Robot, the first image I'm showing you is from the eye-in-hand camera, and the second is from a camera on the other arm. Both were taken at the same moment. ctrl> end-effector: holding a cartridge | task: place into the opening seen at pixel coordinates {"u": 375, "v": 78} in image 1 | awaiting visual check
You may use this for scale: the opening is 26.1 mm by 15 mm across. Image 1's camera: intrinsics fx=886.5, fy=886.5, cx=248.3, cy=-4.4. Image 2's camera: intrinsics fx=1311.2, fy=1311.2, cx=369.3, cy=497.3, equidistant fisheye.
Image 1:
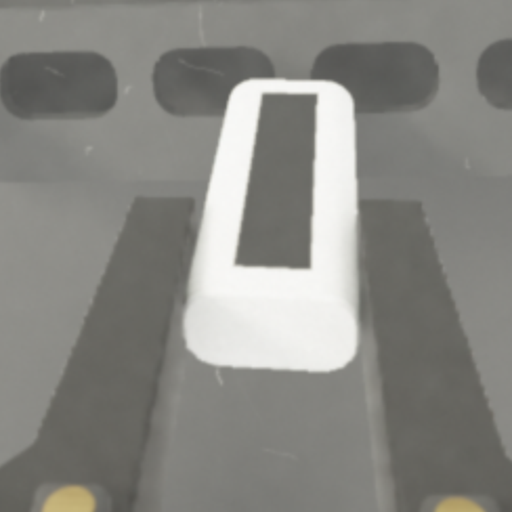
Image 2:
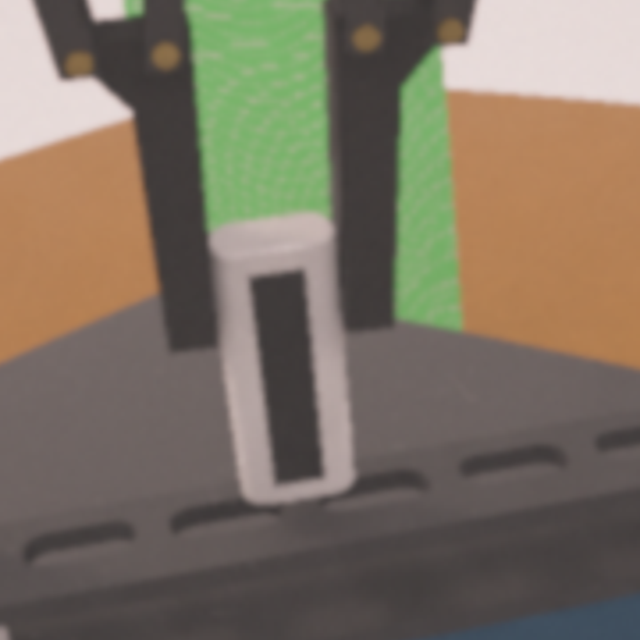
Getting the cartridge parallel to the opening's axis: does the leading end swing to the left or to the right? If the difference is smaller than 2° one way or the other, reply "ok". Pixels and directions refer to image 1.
ok

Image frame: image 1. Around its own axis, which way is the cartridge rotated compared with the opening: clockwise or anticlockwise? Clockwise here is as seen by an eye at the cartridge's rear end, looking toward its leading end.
Clockwise

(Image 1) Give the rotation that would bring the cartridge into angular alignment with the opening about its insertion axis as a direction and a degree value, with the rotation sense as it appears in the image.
anticlockwise 2.9 deg

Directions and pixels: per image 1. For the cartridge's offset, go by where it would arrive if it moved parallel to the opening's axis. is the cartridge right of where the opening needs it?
no

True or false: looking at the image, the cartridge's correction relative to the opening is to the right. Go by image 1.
True

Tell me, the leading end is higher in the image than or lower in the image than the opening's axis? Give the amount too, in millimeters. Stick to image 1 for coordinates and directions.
5 mm lower

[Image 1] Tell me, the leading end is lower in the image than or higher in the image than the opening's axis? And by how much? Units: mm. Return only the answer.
5 mm lower

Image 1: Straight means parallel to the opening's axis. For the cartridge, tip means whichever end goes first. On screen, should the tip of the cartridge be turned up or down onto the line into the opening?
down

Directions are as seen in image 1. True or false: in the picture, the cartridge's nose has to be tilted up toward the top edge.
False
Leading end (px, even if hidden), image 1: (291,109)
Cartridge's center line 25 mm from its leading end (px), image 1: (284,179)
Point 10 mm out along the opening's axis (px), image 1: (377,90)
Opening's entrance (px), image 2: (372,489)
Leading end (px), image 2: (297,481)
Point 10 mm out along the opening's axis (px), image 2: (368,449)
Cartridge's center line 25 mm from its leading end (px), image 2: (287,389)
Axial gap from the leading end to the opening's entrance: 8 mm
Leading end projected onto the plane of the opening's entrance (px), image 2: (301,511)
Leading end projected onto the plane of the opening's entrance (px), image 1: (292,99)
